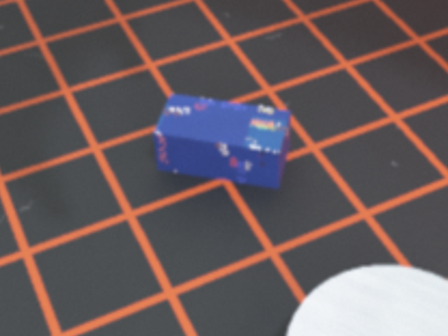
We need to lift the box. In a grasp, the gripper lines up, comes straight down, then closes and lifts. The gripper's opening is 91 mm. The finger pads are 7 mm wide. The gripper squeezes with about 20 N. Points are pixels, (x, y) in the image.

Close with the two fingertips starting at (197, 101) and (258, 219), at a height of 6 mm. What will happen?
It's held firmly, and lifts cleanly.
